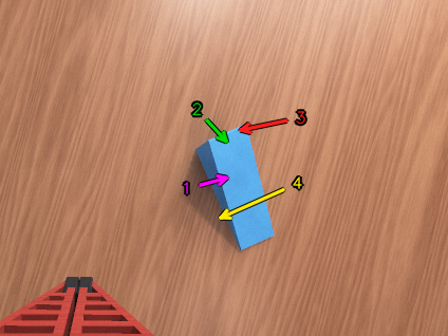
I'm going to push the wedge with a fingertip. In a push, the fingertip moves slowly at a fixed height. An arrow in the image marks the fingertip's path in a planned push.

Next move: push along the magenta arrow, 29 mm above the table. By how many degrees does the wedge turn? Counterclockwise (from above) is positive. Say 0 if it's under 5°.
0
